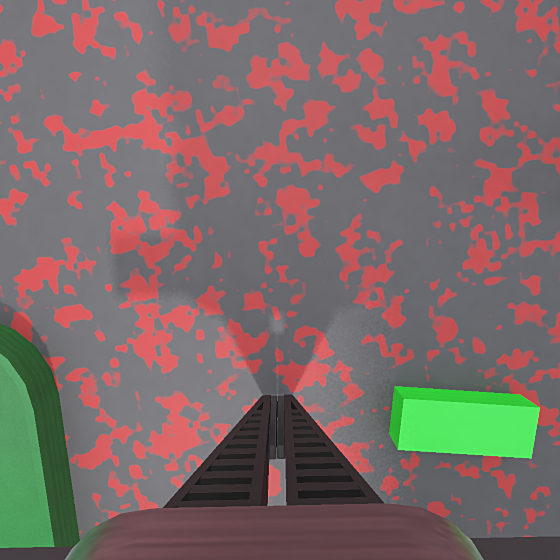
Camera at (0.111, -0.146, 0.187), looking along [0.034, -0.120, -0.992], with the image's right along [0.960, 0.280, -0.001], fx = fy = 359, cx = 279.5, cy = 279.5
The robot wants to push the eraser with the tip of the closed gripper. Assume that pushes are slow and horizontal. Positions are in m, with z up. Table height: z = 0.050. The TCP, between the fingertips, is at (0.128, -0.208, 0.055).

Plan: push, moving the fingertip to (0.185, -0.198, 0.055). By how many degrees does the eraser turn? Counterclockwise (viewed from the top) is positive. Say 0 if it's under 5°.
0
